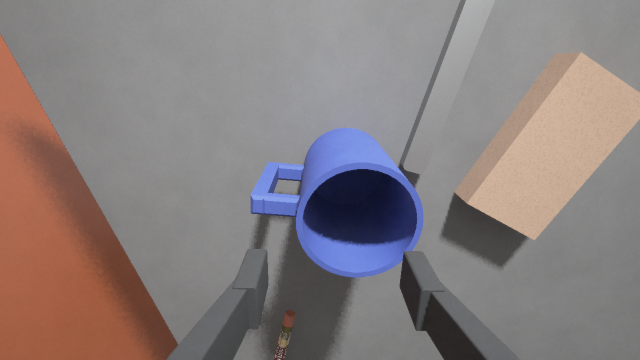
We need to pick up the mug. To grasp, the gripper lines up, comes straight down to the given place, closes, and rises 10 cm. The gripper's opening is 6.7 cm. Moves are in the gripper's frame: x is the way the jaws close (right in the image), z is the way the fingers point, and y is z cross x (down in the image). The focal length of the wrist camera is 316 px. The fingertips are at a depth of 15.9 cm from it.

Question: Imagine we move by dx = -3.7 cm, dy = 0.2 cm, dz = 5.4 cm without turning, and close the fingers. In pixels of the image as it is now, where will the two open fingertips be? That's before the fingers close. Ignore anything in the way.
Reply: (224, 222) and (325, 223)

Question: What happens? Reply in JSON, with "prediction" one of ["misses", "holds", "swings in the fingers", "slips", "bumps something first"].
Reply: {"prediction": "bumps something first"}
